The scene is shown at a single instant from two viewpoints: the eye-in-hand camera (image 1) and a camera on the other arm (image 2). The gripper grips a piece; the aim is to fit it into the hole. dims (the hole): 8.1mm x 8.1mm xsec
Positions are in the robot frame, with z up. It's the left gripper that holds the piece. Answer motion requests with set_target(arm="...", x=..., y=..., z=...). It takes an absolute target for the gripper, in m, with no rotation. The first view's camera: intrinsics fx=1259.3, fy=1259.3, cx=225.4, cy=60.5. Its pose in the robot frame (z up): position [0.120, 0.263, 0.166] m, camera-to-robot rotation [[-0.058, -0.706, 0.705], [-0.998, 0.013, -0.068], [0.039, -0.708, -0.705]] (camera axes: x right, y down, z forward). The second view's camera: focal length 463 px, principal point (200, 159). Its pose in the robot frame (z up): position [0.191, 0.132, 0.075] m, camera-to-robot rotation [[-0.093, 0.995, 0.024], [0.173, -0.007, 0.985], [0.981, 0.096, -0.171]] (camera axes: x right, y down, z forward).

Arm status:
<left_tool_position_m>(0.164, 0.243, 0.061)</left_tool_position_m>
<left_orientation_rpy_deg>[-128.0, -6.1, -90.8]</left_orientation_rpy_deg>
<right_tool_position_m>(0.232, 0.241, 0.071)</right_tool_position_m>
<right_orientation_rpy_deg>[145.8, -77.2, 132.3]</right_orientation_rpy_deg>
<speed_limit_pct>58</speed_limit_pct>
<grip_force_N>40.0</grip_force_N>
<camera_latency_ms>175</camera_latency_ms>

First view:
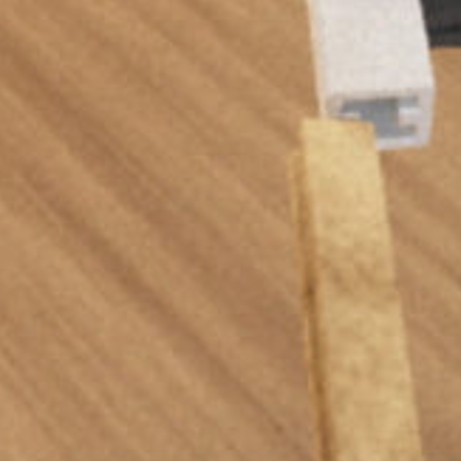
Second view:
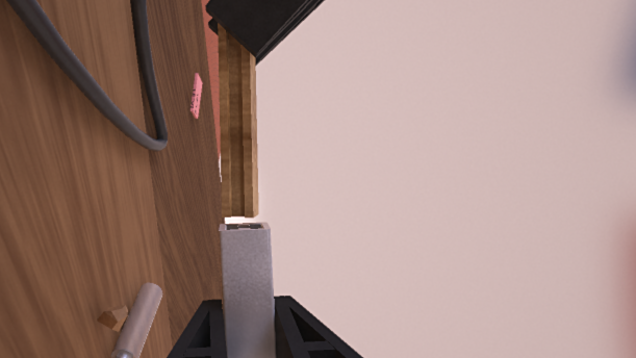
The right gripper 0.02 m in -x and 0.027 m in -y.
set_target(arm="right", x=0.212, y=0.214, z=0.071)
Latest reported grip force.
40.0 N
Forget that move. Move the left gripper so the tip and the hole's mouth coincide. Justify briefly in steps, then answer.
Now at (0.164, 0.243, 0.061)
Move by (0.002, -0.005, 0.001)
x: 0.164 + 0.002 = 0.166
y: 0.243 - 0.005 = 0.238
z: 0.061 + 0.001 = 0.062
Answer: set_target(arm="left", x=0.166, y=0.238, z=0.062)
